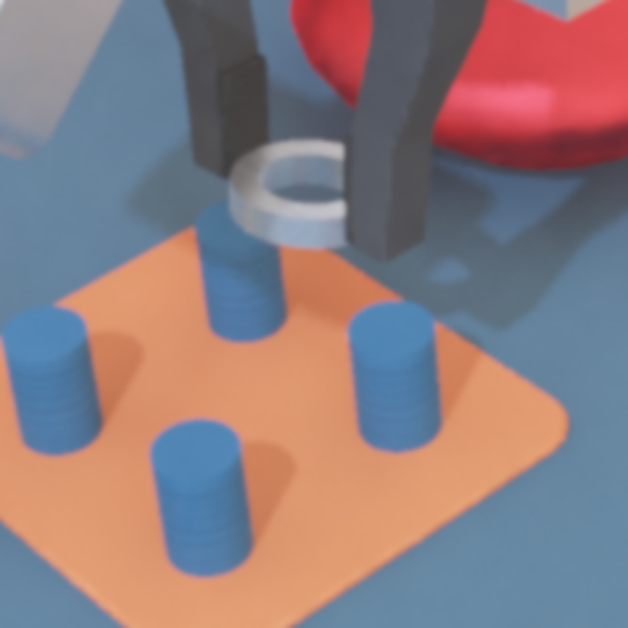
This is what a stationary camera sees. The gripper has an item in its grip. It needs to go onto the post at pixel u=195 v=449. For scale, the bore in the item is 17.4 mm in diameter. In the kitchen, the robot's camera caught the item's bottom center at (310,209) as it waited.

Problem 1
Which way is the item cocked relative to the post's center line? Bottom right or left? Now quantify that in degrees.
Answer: Left, 8 deg
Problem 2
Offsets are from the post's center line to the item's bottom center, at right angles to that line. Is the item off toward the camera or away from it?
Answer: away
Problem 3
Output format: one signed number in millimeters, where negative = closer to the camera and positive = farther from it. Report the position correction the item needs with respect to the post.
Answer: -25.6
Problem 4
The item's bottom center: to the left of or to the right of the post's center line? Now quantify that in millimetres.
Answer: Right, 24.0 mm
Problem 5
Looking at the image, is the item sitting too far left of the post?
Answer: No
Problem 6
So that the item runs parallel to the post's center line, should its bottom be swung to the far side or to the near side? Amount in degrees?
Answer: Far side, 7 deg
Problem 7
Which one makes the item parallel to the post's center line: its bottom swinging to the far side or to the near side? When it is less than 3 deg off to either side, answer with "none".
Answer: Far side
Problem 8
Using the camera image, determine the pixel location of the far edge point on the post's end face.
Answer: (192,419)
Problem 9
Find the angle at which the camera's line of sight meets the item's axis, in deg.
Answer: 61 deg
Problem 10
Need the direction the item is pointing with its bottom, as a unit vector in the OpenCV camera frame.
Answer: [-0.04, 0.88, 0.48]
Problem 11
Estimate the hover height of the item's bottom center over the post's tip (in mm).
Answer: 26.6 mm
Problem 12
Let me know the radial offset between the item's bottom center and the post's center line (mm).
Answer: 35.0 mm
